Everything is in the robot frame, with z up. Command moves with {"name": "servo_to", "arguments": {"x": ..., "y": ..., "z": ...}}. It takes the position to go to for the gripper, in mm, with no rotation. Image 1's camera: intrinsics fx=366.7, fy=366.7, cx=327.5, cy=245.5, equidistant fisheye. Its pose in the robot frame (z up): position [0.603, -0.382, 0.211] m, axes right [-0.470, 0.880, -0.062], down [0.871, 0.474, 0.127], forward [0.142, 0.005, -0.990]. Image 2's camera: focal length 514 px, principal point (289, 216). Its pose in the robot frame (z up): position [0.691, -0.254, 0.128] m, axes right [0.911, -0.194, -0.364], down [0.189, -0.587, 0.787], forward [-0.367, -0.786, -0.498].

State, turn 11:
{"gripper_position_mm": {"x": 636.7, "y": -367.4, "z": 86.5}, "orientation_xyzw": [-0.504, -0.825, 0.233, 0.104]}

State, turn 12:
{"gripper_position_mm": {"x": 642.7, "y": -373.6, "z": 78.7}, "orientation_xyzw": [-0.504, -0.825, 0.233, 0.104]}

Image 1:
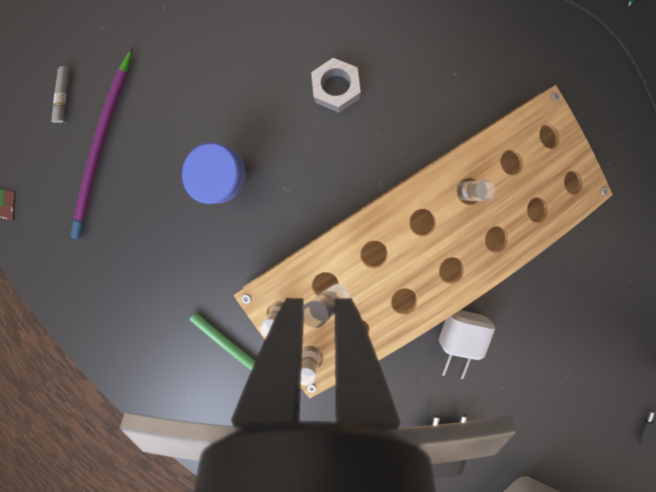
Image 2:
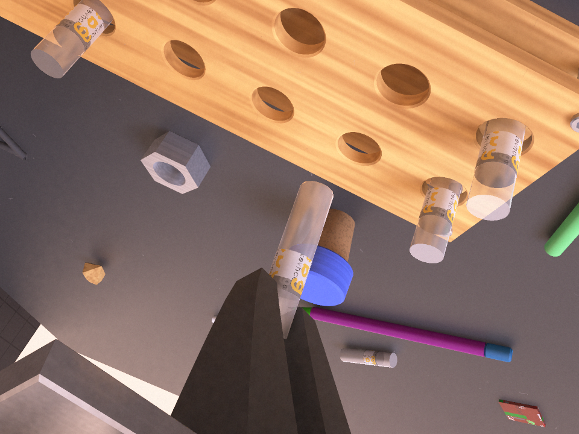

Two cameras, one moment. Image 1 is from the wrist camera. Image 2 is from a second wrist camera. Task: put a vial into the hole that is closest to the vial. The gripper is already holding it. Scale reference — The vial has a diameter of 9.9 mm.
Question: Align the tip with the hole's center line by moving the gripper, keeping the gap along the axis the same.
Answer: {"name": "servo_to", "arguments": {"x": 647.3, "y": -379.7, "z": 78.7}}
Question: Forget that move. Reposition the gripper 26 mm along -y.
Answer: {"name": "servo_to", "arguments": {"x": 642.7, "y": -399.6, "z": 78.7}}
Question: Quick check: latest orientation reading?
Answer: [-0.504, -0.825, 0.233, 0.104]
